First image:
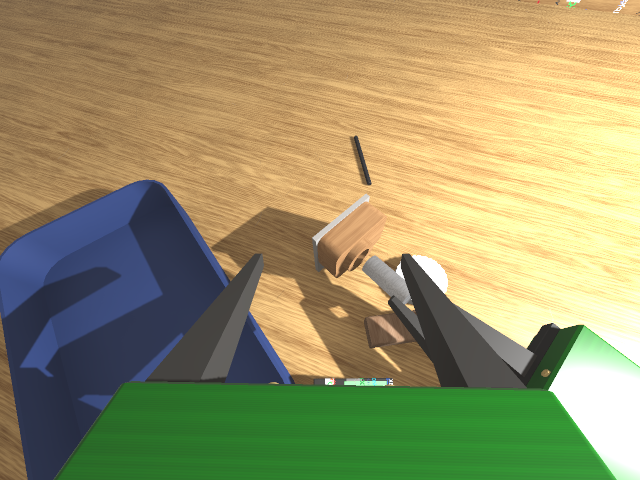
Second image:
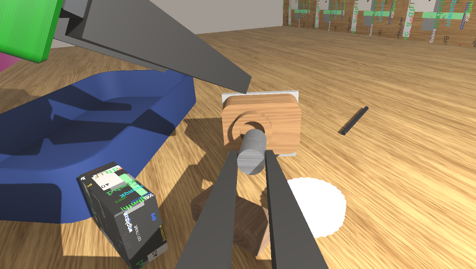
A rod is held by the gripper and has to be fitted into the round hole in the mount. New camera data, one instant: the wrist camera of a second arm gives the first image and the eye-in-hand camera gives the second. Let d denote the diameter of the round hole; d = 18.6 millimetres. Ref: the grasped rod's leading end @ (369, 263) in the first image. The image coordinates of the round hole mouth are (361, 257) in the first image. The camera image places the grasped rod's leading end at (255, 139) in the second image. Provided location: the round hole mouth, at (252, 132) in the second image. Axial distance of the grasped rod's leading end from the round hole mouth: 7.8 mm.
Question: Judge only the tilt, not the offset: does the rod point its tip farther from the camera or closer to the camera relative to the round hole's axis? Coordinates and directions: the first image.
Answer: Farther
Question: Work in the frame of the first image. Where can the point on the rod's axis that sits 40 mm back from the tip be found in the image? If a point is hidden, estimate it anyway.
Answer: (408, 297)
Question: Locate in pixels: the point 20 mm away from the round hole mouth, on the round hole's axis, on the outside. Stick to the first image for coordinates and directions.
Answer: (380, 274)
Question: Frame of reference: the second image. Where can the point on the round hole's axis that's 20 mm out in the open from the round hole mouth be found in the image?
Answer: (252, 145)
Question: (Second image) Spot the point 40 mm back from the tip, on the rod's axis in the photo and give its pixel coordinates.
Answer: (250, 162)
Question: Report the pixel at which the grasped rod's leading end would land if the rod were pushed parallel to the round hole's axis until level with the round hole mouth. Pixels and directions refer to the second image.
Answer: (254, 134)
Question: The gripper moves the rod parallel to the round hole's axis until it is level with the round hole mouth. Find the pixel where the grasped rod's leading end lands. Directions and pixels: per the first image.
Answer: (362, 257)
